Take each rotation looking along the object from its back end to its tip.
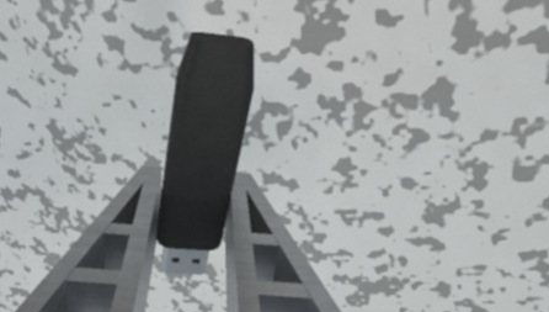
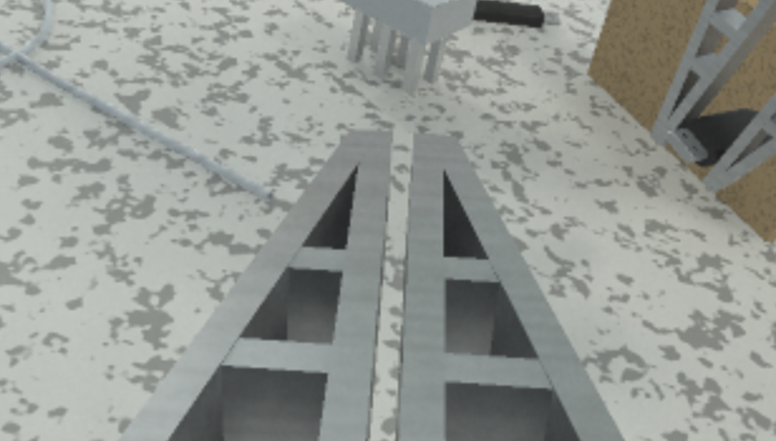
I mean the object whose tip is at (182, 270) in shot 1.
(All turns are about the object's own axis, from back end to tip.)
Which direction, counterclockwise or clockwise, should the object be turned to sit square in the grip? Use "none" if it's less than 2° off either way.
clockwise

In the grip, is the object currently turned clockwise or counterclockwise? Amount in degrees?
7.2° counterclockwise
